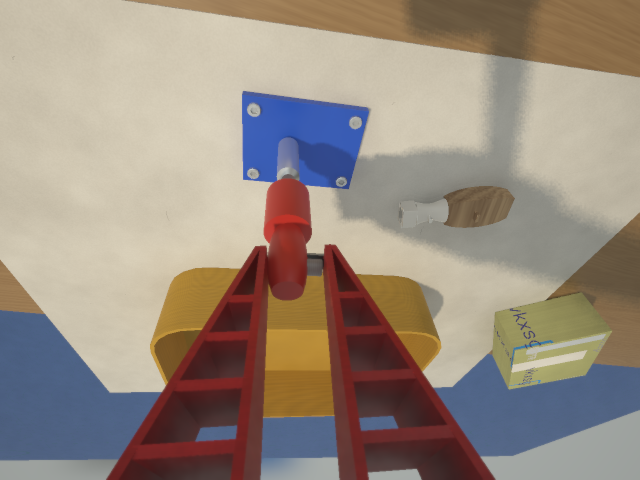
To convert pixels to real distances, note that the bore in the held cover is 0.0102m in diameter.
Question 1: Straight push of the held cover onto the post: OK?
Yes. It's lined up and straight, so slide it straight on.

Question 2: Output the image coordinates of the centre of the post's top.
x=288, y=179

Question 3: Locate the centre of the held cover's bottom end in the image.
x=288, y=195

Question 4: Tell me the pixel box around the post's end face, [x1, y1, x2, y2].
[281, 174, 295, 185]

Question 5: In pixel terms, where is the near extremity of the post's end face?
x=288, y=174

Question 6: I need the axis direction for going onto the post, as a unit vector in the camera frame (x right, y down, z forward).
[-0.07, -0.70, 0.71]

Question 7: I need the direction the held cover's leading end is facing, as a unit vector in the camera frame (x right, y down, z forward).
[-0.07, -0.70, 0.71]

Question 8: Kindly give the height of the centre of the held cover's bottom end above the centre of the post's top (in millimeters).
11 mm

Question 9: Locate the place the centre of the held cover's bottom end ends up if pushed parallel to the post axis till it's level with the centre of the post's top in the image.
x=288, y=179

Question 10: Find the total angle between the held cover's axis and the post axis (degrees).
0°
